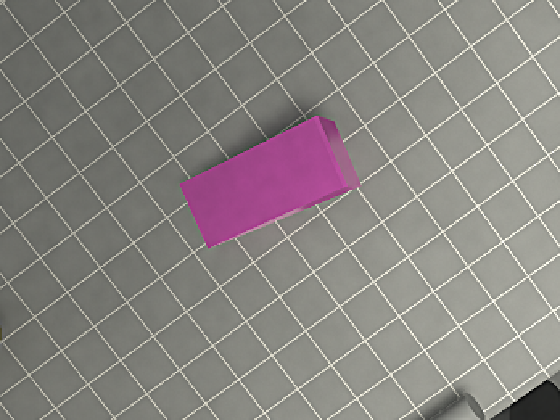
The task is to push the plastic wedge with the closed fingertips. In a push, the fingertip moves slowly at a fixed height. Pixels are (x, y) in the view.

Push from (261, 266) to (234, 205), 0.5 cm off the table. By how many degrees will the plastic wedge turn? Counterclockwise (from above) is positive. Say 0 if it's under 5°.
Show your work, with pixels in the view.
In the view, it goes mostly up.
The center of mass is at (285, 176).
The push's line passes left of the center of mass.
Pushing up, left of the center of mass, turns it clockwise.
Answer: -25
